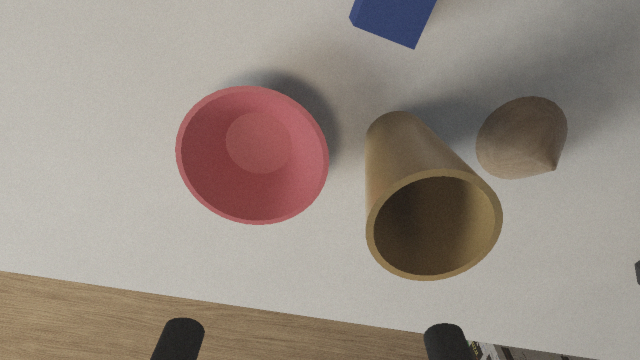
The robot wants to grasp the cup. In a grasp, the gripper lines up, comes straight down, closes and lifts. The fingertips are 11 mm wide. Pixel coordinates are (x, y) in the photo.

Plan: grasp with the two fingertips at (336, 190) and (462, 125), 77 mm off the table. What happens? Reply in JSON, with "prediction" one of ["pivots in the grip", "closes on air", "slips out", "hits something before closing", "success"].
{"prediction": "slips out"}
